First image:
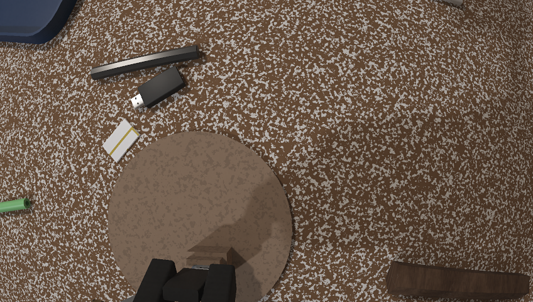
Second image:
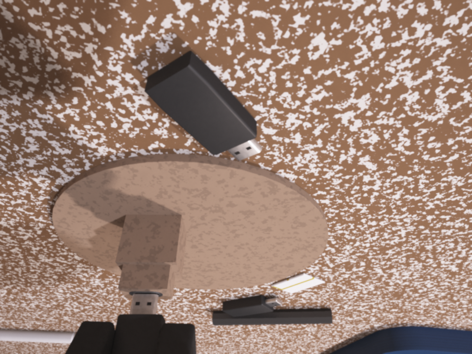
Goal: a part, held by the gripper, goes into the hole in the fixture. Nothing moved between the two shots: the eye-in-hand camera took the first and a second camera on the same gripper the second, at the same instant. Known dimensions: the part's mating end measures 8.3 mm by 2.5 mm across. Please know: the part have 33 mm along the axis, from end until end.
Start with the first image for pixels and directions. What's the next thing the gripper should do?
It's lined up and straight, so slide it straight in.
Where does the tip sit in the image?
(202, 270)
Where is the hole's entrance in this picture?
(202, 270)
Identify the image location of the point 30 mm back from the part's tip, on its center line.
(182, 292)
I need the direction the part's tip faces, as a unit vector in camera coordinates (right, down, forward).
[0.04, 0.11, 0.99]
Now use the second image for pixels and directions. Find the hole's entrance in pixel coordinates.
(145, 294)
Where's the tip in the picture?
(145, 294)
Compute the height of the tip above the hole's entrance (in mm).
0.2 mm
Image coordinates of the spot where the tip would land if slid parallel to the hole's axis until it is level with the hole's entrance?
(145, 294)
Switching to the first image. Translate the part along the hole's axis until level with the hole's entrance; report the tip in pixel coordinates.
(202, 270)
